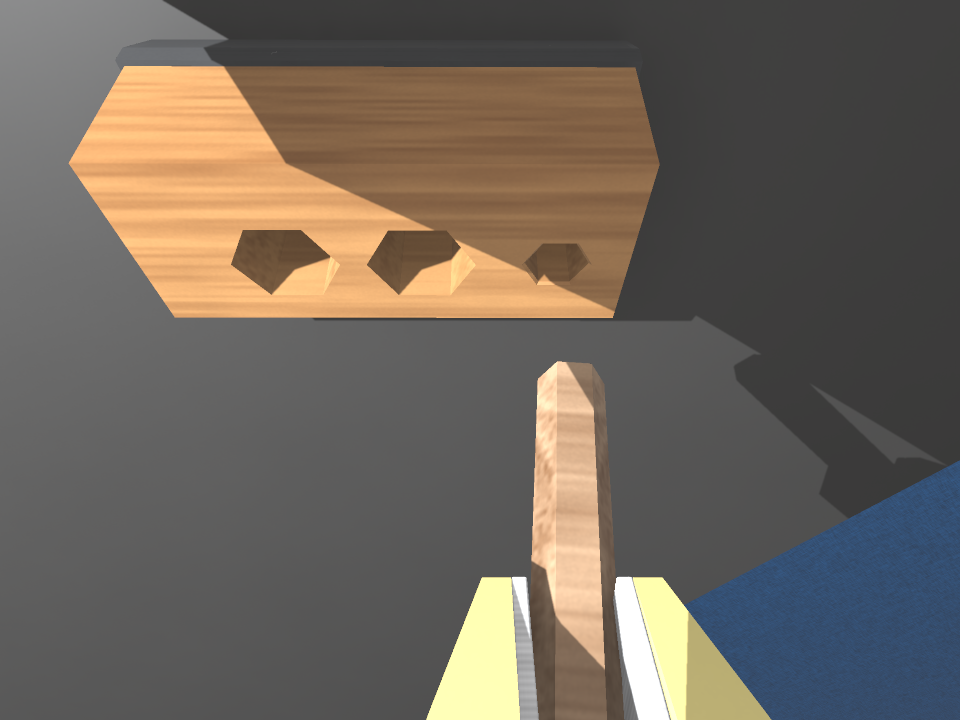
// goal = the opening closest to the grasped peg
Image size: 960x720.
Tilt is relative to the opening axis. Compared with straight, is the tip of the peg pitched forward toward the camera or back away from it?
The tip is pitched back away from the camera.

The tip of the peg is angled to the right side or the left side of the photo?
It is angled to the right side.

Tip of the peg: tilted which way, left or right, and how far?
4° to the right

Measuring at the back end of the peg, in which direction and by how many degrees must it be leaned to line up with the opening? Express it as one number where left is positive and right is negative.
-4°

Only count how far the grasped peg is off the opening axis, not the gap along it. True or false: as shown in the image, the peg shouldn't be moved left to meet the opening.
False

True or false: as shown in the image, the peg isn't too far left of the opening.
True

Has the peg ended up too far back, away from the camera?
Yes
